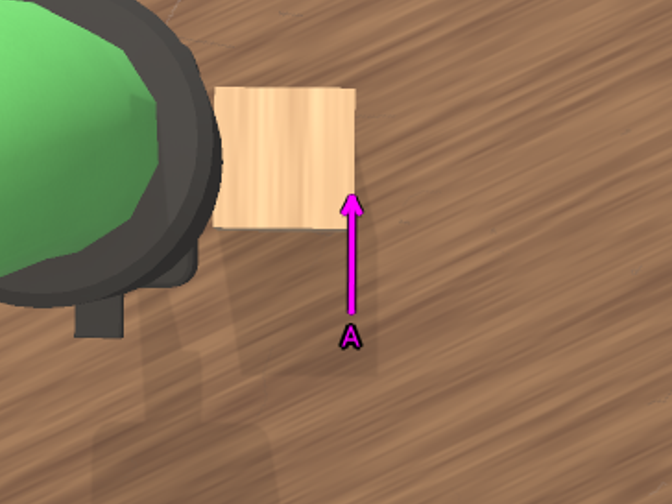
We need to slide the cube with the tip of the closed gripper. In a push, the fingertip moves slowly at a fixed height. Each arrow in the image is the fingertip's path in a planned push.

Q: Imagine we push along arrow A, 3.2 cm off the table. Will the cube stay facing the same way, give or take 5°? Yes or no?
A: No
